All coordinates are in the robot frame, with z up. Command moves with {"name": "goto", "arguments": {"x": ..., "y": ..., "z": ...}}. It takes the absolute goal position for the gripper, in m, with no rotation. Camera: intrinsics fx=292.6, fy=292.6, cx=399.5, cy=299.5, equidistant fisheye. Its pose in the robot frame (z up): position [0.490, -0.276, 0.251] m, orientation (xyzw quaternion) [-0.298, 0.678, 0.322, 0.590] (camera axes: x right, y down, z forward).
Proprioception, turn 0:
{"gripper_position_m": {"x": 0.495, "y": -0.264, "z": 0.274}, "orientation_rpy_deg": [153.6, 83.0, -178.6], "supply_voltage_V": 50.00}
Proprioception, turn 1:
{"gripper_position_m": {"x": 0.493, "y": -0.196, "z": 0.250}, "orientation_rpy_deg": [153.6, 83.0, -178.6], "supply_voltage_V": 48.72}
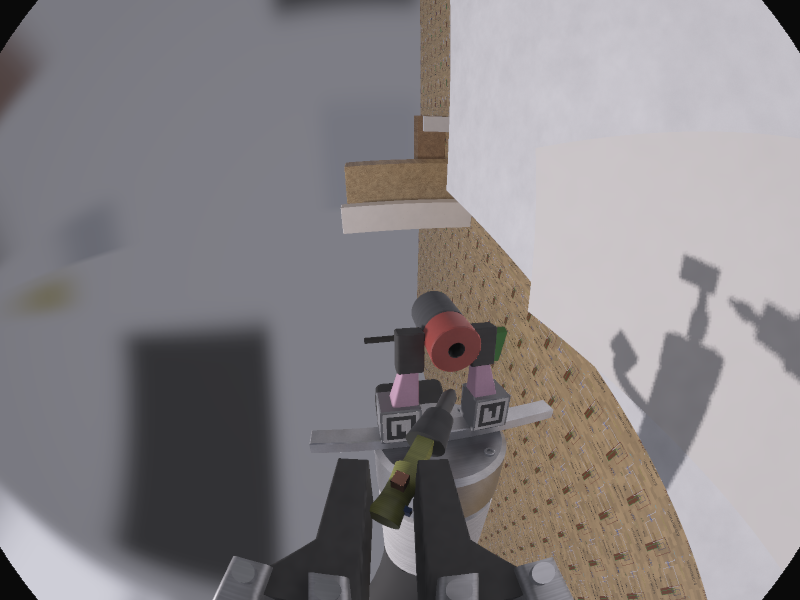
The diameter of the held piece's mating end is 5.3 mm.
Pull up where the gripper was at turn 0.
{"x": 0.495, "y": -0.264, "z": 0.274}
